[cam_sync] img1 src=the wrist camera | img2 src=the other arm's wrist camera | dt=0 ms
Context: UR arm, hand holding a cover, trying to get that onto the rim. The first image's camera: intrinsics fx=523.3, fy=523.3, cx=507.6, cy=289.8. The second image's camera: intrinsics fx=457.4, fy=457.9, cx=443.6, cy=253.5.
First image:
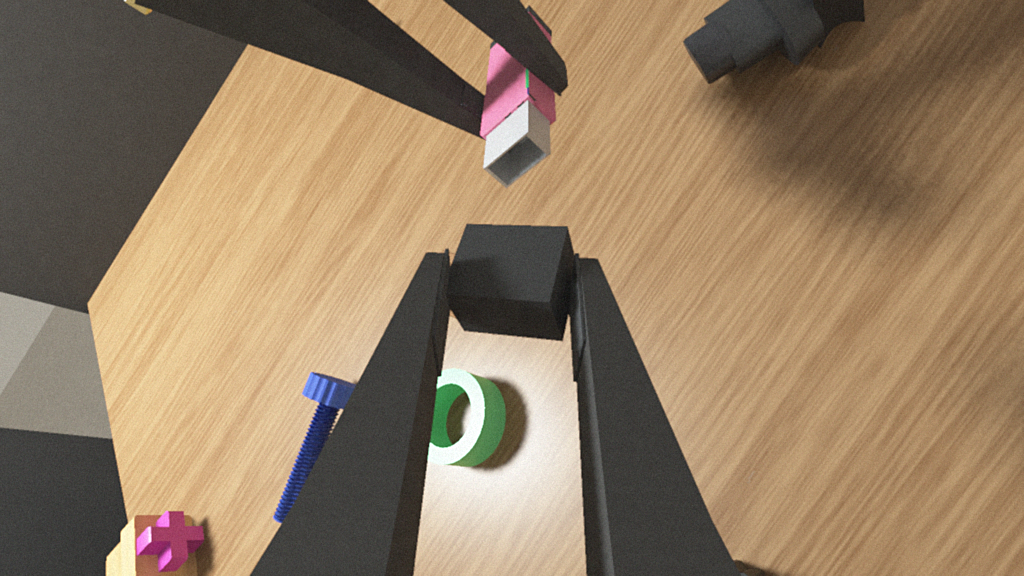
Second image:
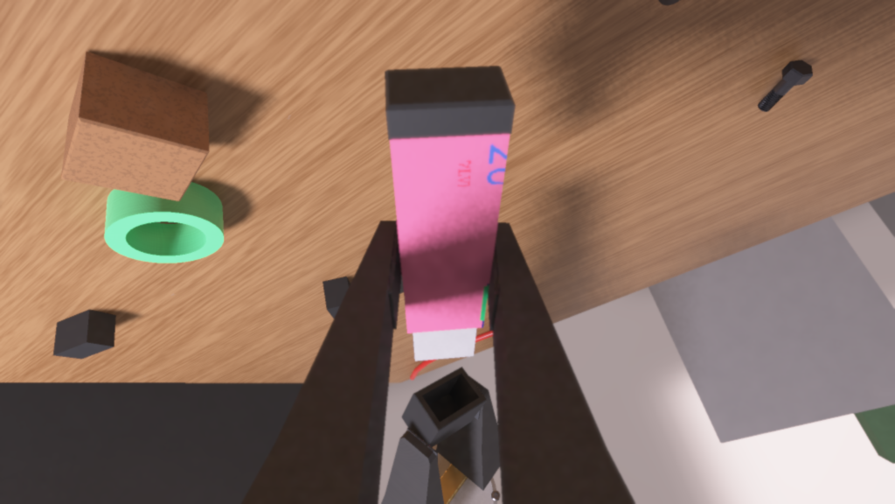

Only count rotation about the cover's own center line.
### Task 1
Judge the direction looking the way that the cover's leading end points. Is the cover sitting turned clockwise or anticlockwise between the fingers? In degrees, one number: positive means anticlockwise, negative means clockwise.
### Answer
16
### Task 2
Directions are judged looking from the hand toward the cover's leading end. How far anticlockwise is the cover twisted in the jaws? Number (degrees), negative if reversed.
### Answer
16
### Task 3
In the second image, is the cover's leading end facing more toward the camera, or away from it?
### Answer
toward
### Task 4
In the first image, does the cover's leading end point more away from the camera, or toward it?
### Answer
away
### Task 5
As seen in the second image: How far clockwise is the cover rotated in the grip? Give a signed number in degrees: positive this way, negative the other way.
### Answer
16
